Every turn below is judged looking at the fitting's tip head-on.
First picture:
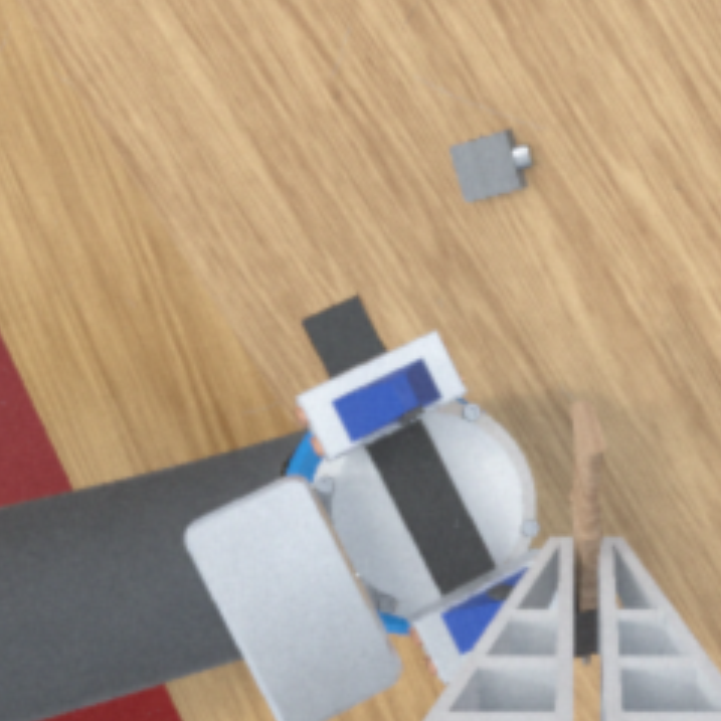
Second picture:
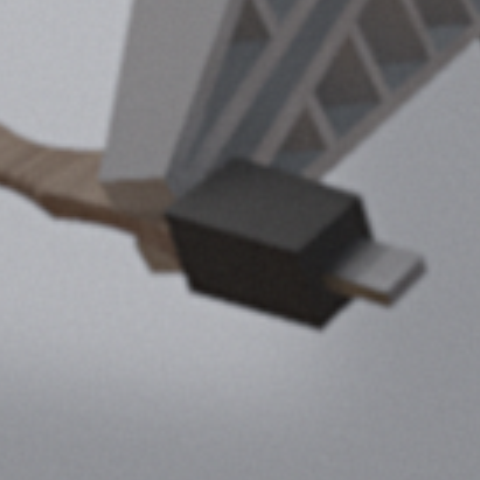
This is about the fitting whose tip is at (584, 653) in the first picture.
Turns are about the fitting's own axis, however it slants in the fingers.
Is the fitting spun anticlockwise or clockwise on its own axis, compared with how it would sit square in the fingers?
clockwise
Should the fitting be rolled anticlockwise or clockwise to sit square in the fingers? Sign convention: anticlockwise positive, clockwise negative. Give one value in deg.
12
